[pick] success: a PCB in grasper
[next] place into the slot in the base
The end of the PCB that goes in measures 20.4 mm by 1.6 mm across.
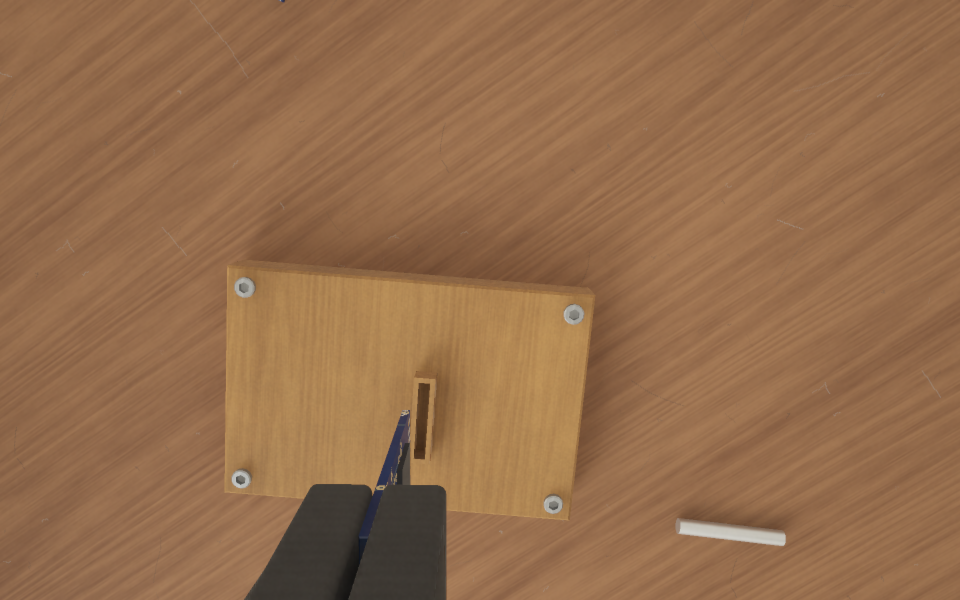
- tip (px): [406, 453]
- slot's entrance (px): [421, 421]
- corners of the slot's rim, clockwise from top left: [418, 382], [430, 383], [424, 459], [413, 458]
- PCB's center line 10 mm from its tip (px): [401, 473]
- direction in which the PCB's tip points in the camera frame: [0.00, -0.17, 0.98]
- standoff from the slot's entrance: 35.7 mm
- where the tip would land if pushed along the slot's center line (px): [422, 400]
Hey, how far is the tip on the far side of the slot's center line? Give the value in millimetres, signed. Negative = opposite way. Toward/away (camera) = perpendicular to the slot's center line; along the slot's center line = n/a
-5.9
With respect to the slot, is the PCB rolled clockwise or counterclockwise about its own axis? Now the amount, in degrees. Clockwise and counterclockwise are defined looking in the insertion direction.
counterclockwise, 4°
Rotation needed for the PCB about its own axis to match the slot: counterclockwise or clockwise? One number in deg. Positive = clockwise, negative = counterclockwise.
+4
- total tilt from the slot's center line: 1°
